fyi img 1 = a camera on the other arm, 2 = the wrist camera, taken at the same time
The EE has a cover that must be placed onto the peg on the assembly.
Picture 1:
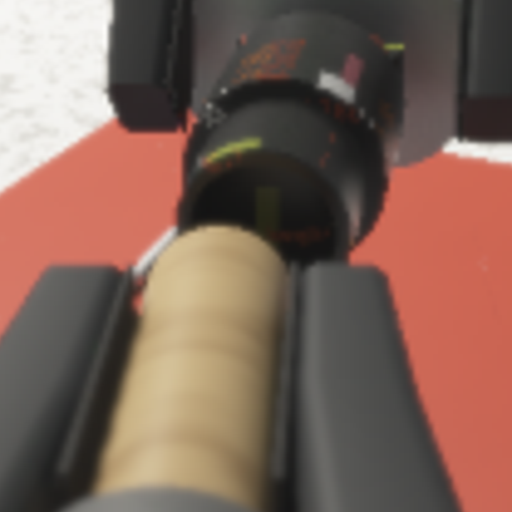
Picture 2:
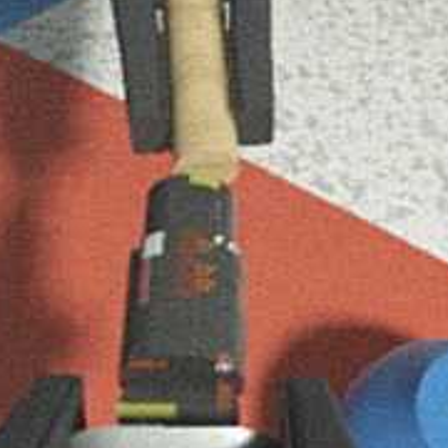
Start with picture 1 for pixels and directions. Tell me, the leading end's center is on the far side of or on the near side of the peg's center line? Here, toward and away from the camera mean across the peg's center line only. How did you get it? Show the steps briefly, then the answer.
Picture 1: leading end at (262,234), peg at (220,295)
Picture 2: leading end at (191,200), peg at (206,170)
Let g be the gap along the axis, d the offset away from picture 1's camera, and s the offset to the right in picture 1
s ≈ 3.3 mm
In picture 1 it looks 6.9 mm out along the axis: 0.39 g - 0.92 d + 0.02 s = 6.9
In picture 2 it looks 5.8 mm out along the axis: 0.8 g + 0.59 d + 0.08 s = 5.8
Solving: g = 9.4 mm, d = -3.4 mm
Answer: Near side

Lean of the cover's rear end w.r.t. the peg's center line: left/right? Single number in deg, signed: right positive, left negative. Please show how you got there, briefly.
Leading end at (262,234)
50 mm back along its center line: (320,80)
If it were straight, that would be at (278,100)
The difference has a component of 38.7 px right
At about 7.7 px/mm, that's 38.7 / 7.7 = 5.0 mm
Its rear end leans asin(5.0 / 50) = 6° that way, so its leading end points left
Answer: 6

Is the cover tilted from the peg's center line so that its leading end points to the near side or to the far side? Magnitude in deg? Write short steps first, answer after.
Leading end at (262,234)
50 mm back along its center line: (320,80)
If it were straight, that would be at (278,100)
The difference has a component of 26.2 px to the near side
At about 7.42 px/mm, that's 26.2 / 7.42 = 3.5 mm
Its rear end leans asin(3.5 / 50) = 4° that way, so its leading end points to the far side
Answer: Far side, 4°
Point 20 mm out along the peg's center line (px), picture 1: (231,225)
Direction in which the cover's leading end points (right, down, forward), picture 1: [-0.10, 0.33, -0.94]
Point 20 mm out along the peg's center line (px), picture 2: (214,249)
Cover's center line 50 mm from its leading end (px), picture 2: (179,425)
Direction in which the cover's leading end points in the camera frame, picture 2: [0.00, -0.85, 0.52]
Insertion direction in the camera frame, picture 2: [-0.11, -0.88, 0.47]
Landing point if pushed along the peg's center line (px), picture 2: (188,163)
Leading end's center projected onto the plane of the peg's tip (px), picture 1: (258,268)

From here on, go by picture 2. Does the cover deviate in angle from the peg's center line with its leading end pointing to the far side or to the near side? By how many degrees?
Far side, 3°
